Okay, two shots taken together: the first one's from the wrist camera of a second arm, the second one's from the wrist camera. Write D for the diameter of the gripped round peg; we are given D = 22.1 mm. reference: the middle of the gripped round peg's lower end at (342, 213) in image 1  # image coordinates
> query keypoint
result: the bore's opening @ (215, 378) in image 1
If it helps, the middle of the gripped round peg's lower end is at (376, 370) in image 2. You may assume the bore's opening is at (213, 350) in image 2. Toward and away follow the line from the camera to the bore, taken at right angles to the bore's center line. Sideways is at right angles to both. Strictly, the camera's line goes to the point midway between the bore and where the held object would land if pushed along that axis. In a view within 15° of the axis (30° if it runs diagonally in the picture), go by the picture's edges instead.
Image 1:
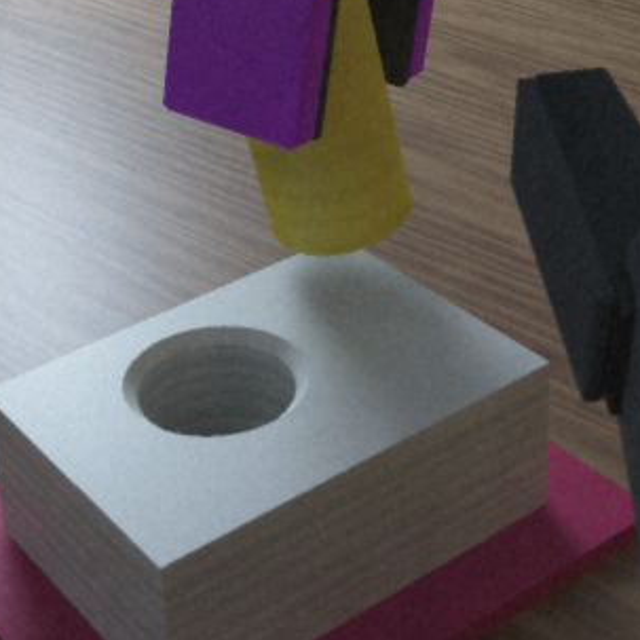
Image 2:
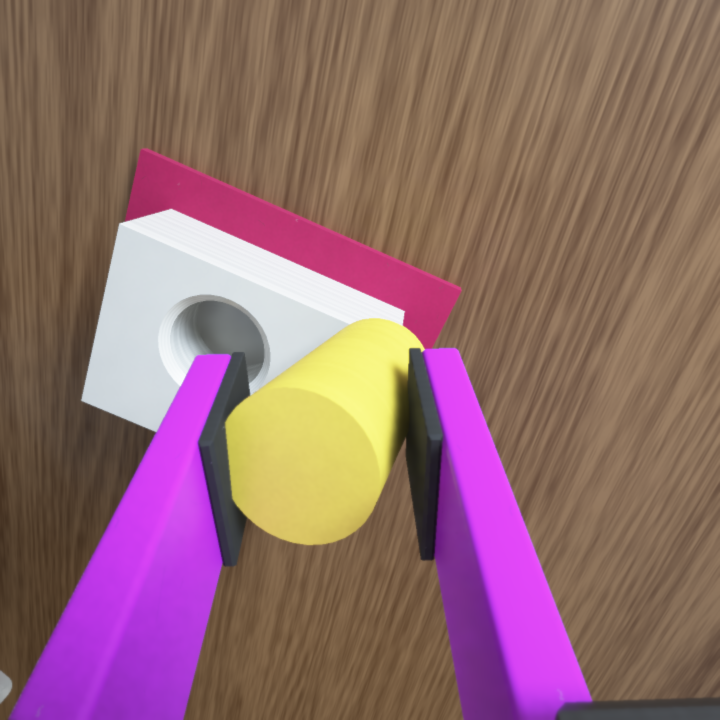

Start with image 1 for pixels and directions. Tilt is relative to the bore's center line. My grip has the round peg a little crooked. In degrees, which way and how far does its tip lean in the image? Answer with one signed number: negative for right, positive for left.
-10°

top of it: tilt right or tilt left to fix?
right
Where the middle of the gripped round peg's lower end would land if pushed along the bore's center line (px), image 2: (379, 357)

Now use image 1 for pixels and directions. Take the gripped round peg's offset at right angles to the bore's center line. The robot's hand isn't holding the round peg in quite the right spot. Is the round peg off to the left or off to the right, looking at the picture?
It's off to the right.

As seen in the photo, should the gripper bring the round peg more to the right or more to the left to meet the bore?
It should bring it more to the left.
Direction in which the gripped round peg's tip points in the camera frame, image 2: [0.26, -0.26, 0.93]
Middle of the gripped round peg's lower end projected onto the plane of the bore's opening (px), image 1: (343, 252)
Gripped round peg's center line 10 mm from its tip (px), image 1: (328, 159)

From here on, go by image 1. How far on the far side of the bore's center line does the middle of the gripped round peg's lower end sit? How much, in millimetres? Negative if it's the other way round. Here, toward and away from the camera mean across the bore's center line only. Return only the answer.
31.7

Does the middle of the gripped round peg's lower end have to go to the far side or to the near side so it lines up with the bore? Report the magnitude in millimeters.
31.7 mm to the near side
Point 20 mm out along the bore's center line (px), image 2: (175, 389)

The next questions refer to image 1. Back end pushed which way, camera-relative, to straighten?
Away from the camera.
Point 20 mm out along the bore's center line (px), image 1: (204, 255)
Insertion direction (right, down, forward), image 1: [0.07, 0.90, 0.44]
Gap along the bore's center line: 7.0 mm
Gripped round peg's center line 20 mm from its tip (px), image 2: (349, 403)

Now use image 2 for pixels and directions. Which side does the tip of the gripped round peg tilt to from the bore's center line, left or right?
Right

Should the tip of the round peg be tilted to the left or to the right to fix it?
The tip should be tilted to the left.

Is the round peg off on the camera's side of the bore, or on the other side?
the camera's side

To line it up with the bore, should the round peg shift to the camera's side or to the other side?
the other side
